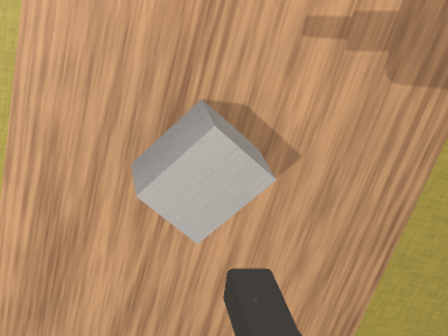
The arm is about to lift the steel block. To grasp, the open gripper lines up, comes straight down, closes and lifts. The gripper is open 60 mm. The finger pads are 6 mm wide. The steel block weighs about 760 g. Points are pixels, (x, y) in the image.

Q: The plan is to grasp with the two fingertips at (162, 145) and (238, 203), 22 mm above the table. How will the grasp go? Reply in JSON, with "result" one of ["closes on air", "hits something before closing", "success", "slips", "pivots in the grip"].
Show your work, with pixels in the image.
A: Way in: clear.
The fingers overlap it by 12 mm from their tips.
Width at the pads: 48 mm
Once gripped, the pads press on it head-on.
Weight: about 760 g
Center of mass: (199, 171), 1 mm horizontally from the middle of where it's gripped
The pads can hold that.
Answer: {"result": "success"}
